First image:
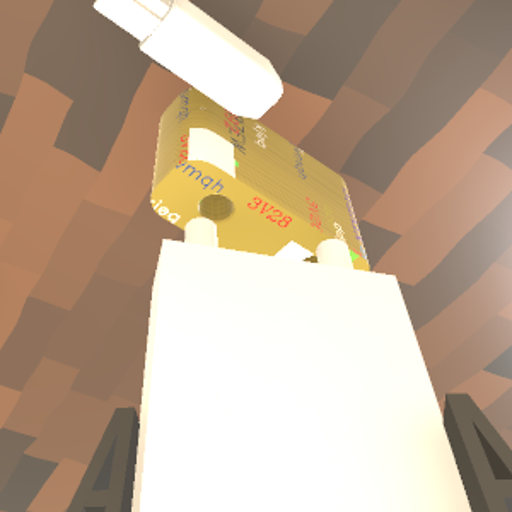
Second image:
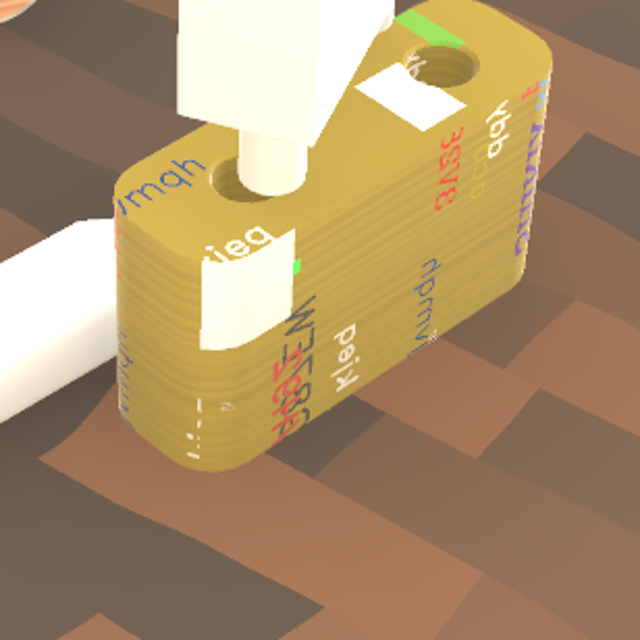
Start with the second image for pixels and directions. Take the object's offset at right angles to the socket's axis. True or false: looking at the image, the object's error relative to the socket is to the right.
False

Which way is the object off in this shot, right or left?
It's off to the left.

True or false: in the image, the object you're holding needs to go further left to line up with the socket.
False

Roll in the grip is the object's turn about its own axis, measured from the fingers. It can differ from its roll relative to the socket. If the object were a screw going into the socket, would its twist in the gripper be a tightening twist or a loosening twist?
It would be a tightening twist of 18 degrees.

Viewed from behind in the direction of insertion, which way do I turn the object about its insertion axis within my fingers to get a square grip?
Anticlockwise

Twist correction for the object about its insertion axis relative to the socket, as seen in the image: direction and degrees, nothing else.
clockwise 27°

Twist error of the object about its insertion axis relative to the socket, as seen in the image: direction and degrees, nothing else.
counterclockwise 27°
